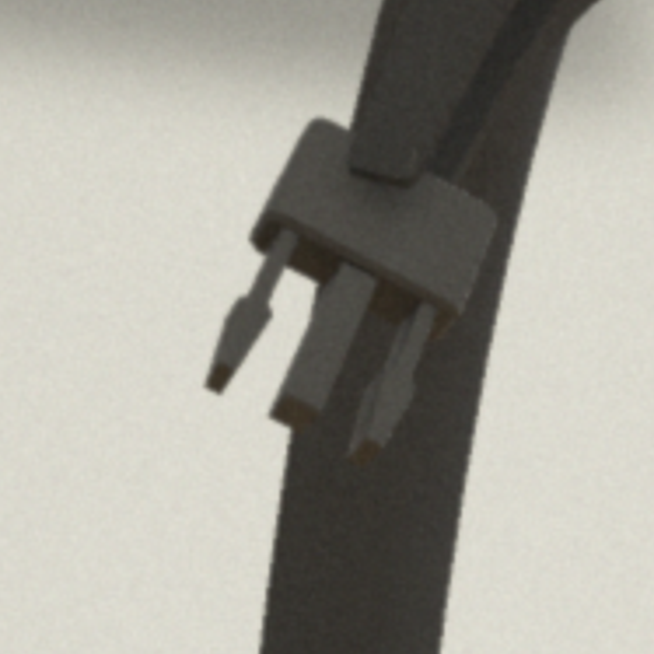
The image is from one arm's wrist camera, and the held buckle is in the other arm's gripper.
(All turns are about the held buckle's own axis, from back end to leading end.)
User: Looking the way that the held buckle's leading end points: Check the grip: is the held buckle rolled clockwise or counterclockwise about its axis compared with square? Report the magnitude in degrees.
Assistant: 24° counterclockwise
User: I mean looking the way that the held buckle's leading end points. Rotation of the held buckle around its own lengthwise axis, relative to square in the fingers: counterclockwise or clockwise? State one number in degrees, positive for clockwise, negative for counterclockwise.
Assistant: -24
